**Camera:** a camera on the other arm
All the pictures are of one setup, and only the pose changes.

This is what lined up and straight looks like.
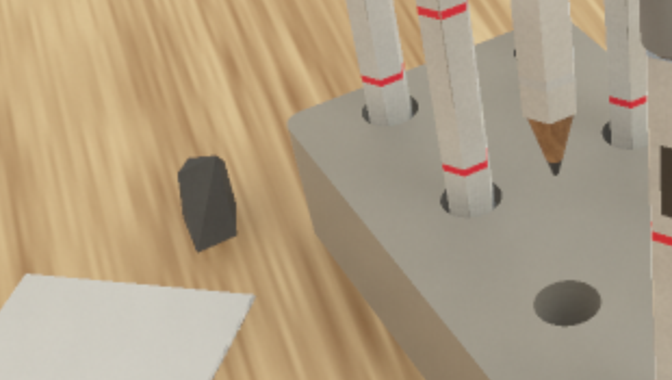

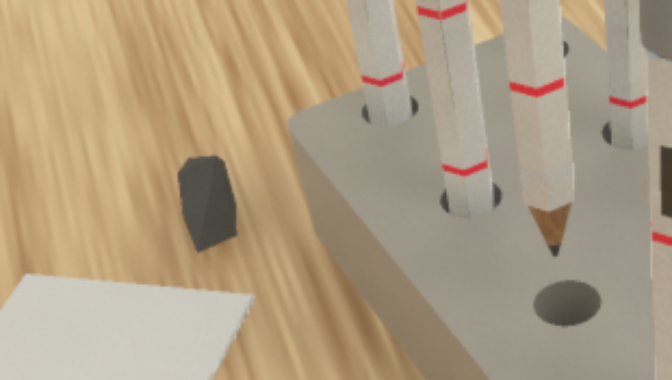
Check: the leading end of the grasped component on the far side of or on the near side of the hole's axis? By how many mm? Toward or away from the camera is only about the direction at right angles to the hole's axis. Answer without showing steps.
1 mm to the near side
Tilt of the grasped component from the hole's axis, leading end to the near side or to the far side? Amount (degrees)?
1 deg to the near side
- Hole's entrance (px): (567, 302)
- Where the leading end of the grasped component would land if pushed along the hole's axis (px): (560, 306)
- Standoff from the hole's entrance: 12 mm

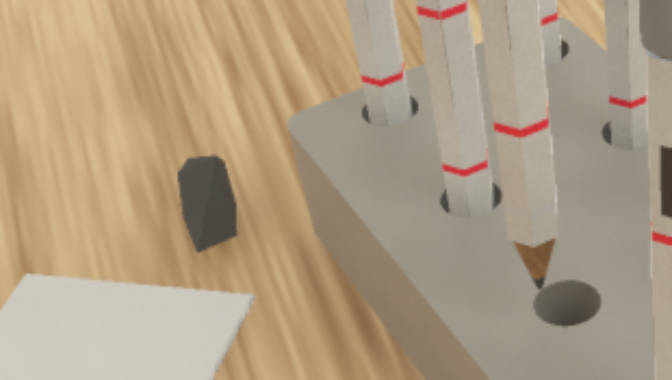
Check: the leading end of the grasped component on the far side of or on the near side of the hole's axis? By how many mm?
2 mm to the near side
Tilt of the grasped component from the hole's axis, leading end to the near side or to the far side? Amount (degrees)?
0 deg
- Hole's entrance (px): (567, 302)
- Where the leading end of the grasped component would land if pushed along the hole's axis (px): (542, 314)
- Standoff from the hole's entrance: 6 mm

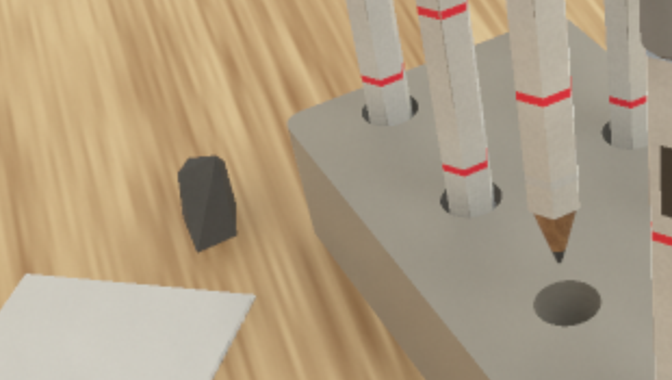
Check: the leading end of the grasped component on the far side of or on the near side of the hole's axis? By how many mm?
0 mm
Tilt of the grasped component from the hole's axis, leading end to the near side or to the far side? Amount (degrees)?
0 deg
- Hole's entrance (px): (567, 302)
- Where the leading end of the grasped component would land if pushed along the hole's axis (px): (563, 304)
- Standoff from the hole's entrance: 10 mm

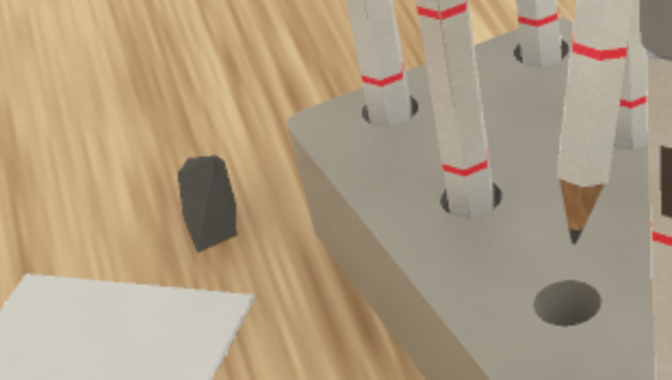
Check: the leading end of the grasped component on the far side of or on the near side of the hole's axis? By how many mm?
1 mm to the far side
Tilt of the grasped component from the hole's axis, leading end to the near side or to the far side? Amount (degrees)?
10 deg to the near side
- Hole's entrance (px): (567, 302)
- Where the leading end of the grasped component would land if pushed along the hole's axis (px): (578, 299)
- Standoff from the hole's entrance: 13 mm

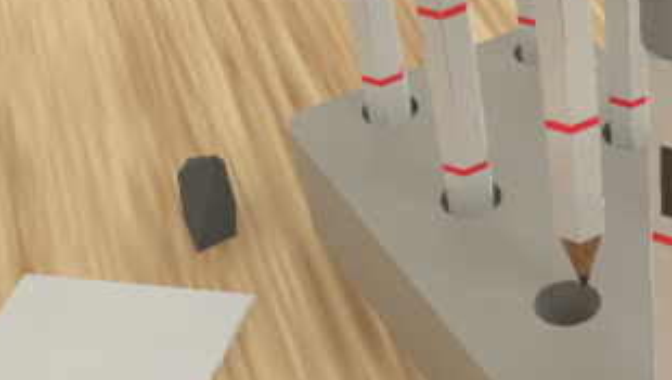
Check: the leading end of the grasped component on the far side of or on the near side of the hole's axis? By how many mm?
2 mm to the far side
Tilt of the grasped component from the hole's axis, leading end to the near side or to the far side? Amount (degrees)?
2 deg to the near side
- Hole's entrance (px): (567, 302)
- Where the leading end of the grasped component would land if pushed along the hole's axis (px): (585, 293)
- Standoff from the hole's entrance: 2 mm

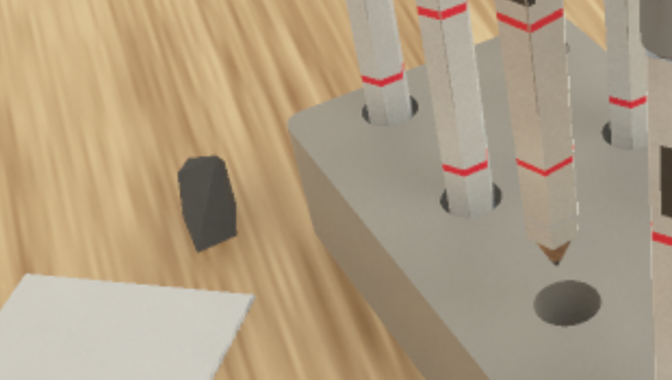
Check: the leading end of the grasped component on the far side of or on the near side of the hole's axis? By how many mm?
1 mm to the near side
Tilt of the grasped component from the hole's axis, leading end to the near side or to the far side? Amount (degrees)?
20 deg to the far side
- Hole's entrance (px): (567, 302)
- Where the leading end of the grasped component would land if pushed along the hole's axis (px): (560, 306)
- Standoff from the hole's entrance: 10 mm
